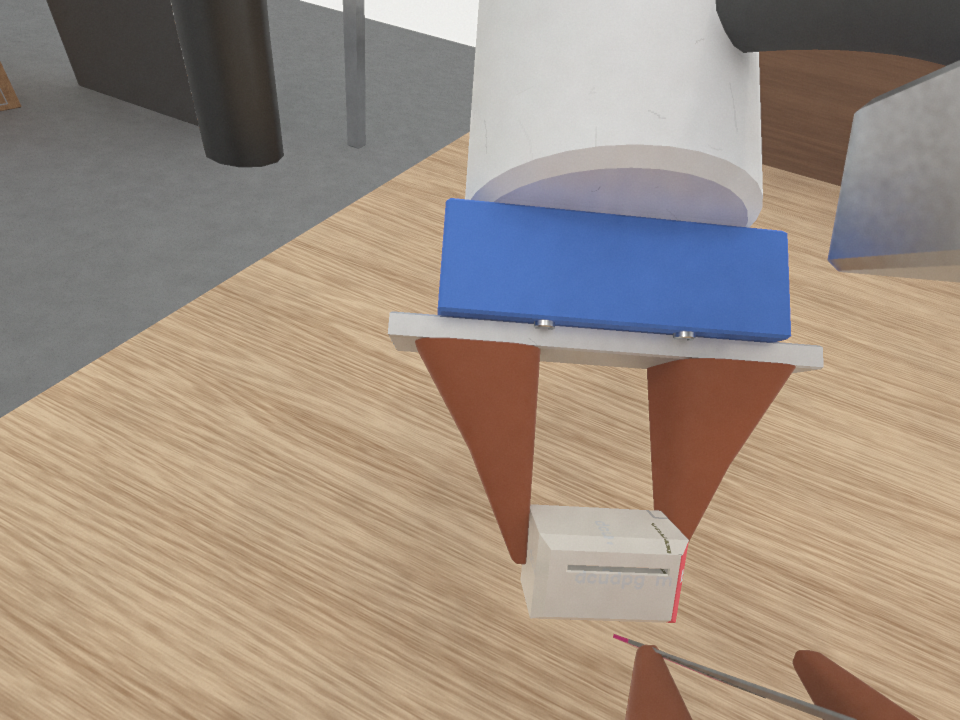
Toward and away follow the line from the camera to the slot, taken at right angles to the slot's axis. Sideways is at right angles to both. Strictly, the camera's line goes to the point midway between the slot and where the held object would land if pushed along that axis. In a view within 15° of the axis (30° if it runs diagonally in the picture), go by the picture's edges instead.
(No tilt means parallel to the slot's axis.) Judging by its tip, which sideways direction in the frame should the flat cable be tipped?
Right
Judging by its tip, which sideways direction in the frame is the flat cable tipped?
Left
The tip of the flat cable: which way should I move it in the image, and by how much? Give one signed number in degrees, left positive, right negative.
-28.2°
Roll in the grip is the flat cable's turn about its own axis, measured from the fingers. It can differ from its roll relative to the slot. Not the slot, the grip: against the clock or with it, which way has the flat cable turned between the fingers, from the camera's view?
with
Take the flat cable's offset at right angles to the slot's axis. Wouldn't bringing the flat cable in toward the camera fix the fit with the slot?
Yes
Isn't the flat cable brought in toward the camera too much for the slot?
No
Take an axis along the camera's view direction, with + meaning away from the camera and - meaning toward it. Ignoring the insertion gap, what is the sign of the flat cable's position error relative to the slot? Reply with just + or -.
+
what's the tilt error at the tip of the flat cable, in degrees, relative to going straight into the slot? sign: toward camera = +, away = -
-15.7°
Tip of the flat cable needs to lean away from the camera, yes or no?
No
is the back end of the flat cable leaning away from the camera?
no
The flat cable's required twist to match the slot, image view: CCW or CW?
CCW
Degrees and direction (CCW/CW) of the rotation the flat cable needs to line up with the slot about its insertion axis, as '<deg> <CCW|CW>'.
22.3 CCW
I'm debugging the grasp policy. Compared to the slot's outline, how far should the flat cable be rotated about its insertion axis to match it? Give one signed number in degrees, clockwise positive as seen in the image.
-22.3°
